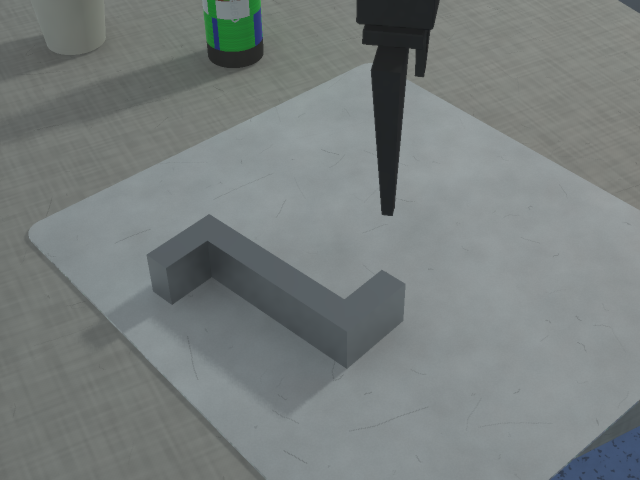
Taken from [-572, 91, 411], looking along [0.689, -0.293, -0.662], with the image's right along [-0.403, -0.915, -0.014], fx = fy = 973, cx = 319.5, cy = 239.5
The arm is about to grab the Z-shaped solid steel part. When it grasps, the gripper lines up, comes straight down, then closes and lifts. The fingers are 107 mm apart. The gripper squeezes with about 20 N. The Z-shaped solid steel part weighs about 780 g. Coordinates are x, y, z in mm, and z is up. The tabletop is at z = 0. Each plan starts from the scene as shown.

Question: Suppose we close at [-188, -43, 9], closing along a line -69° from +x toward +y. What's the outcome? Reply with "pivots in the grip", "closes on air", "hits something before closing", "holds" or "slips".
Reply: holds

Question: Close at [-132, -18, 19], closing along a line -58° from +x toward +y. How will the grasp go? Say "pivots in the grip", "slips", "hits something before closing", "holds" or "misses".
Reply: slips

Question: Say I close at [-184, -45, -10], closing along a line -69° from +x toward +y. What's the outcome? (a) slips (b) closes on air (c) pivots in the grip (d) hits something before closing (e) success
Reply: d
